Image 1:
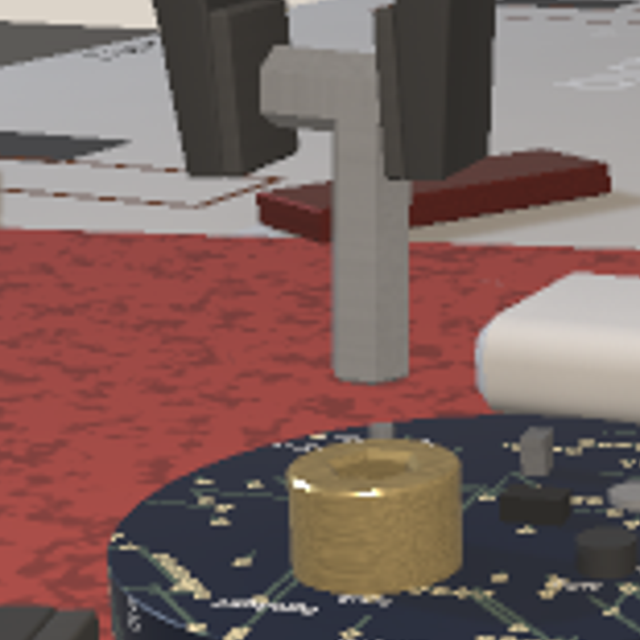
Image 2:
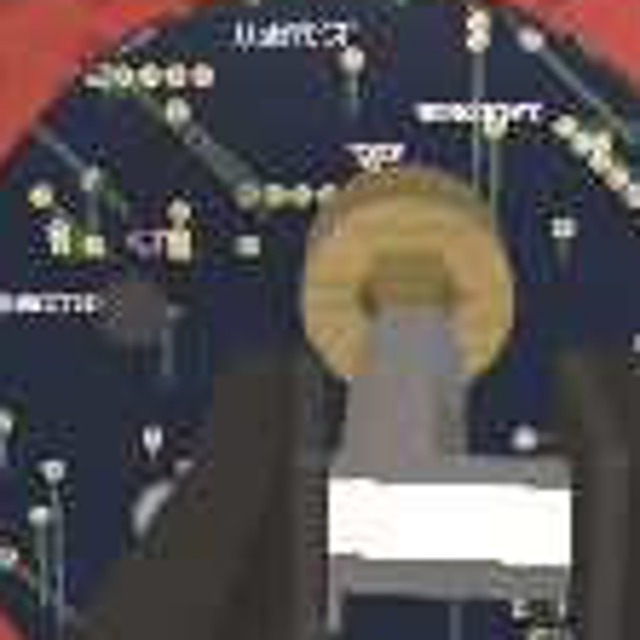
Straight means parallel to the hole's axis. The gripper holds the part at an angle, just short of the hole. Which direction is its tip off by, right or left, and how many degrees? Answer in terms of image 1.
Left, 3 degrees

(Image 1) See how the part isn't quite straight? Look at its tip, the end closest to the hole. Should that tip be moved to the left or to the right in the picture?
Right
